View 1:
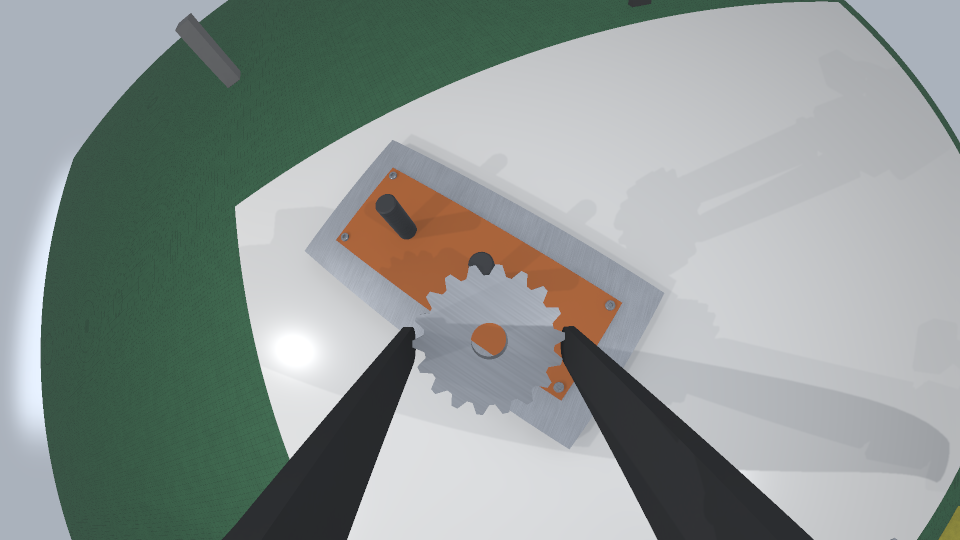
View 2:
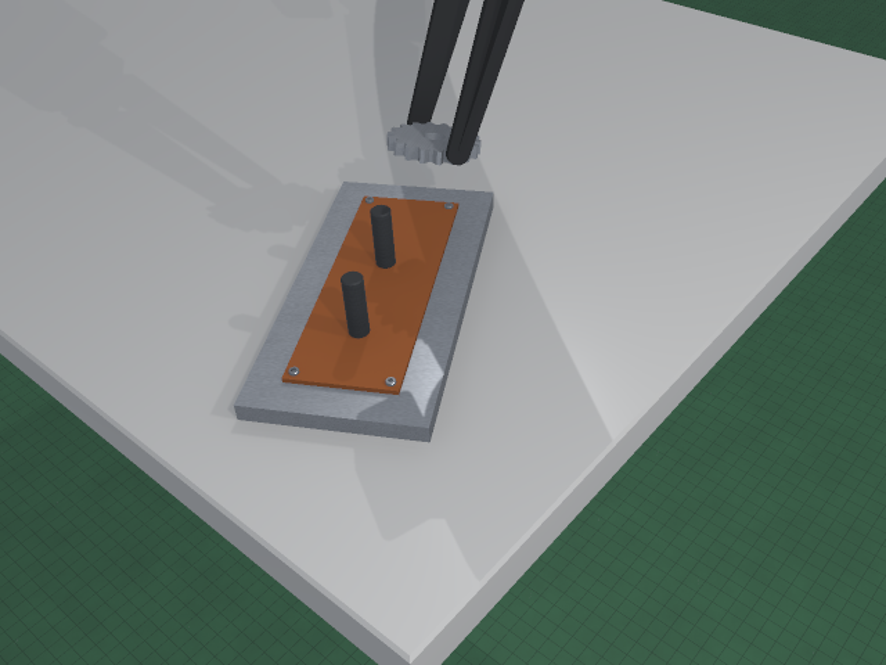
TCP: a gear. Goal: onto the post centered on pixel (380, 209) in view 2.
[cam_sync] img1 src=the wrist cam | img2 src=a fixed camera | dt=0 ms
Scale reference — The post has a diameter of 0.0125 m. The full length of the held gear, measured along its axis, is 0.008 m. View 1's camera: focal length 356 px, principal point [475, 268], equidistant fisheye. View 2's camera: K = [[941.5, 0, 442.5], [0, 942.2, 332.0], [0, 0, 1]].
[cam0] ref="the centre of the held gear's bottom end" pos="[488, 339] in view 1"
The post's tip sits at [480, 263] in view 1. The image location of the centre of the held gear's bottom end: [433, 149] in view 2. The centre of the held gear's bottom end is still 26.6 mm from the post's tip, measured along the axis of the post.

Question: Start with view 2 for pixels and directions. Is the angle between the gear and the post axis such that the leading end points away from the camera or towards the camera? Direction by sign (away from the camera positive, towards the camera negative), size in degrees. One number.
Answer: -12

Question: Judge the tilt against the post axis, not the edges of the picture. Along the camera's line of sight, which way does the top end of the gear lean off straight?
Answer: Away from the camera

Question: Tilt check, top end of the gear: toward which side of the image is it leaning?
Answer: Right

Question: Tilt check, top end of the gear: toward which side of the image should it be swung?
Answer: Left

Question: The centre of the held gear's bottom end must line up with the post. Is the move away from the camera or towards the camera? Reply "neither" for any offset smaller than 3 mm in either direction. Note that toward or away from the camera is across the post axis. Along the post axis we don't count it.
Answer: towards

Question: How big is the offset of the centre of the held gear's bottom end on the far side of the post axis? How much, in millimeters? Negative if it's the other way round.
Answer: 19.5
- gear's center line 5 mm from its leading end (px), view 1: [489, 340]
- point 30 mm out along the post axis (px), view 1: [470, 240]
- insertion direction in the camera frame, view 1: [0.15, 0.29, 0.94]
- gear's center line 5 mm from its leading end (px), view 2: [434, 140]
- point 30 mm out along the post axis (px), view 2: [375, 166]
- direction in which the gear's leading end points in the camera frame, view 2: [-0.08, 0.87, 0.49]
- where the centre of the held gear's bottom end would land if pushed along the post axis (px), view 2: [435, 187]
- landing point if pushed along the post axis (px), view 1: [495, 345]

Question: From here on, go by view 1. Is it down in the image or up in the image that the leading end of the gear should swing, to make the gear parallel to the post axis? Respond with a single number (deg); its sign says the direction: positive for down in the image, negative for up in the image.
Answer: 11

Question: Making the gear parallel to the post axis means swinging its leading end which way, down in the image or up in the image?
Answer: down

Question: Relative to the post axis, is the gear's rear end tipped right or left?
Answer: right

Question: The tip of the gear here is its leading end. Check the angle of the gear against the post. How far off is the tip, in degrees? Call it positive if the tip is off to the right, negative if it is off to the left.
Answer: -8°
